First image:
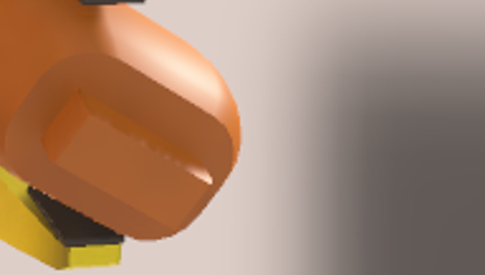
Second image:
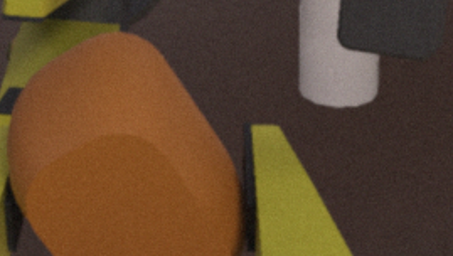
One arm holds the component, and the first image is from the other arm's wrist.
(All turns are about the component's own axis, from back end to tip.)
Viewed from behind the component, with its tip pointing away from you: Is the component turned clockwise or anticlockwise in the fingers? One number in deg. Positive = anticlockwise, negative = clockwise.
31
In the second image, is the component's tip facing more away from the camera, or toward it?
away
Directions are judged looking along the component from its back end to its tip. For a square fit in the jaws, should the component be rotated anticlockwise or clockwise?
clockwise
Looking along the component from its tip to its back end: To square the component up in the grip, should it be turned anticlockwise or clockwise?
anticlockwise
